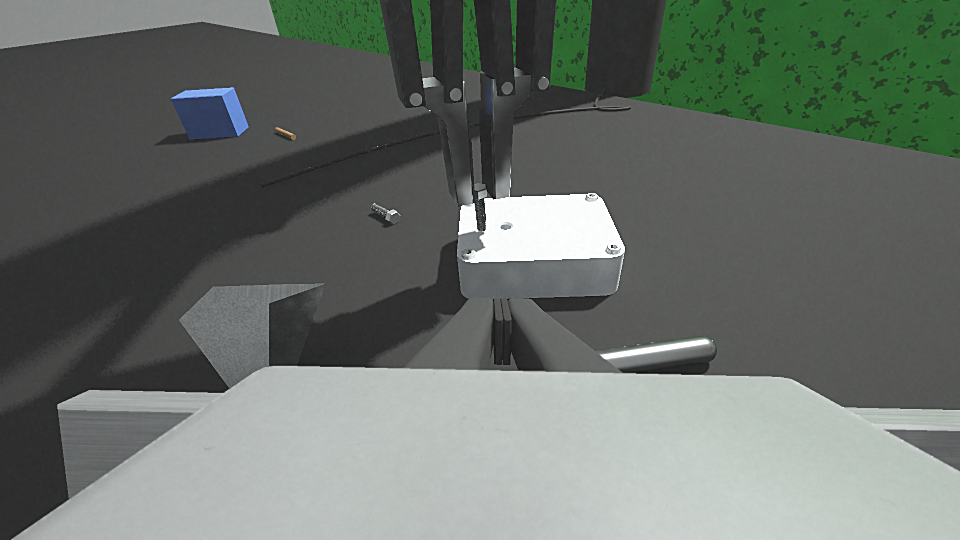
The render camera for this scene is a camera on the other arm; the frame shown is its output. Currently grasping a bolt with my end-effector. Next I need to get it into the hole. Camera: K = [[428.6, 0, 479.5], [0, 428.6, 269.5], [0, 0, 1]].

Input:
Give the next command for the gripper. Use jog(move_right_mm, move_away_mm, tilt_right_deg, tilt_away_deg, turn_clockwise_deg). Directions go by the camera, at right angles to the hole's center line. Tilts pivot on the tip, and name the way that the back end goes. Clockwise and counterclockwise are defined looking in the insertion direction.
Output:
jog(11.6, 5.2, 2, 0, 0)
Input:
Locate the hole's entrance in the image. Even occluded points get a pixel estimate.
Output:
[505, 225]
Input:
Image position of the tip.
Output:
[482, 229]
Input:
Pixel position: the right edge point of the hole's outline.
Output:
[511, 225]
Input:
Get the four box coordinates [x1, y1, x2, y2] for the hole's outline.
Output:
[499, 222, 511, 228]
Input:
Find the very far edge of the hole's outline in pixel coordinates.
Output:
[505, 222]
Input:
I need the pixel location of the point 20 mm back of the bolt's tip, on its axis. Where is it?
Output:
[478, 192]
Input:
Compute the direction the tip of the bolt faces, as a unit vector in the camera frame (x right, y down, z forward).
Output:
[0.09, 0.79, 0.61]
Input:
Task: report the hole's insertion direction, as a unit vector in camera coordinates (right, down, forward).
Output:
[0.05, 0.80, 0.60]
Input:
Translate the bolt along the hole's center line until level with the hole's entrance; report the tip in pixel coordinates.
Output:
[482, 232]
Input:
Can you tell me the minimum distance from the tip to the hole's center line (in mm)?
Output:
13 mm
